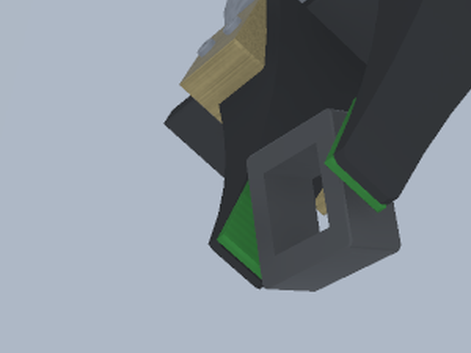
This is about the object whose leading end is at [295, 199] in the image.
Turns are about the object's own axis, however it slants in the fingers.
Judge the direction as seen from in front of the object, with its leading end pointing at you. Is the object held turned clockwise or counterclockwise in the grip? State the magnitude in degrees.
clockwise, 7 degrees
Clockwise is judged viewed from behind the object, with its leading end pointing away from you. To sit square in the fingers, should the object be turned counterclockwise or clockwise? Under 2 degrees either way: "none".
clockwise
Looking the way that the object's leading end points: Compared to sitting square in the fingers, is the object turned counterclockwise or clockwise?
counterclockwise
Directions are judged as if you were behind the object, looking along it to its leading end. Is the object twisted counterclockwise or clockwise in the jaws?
counterclockwise
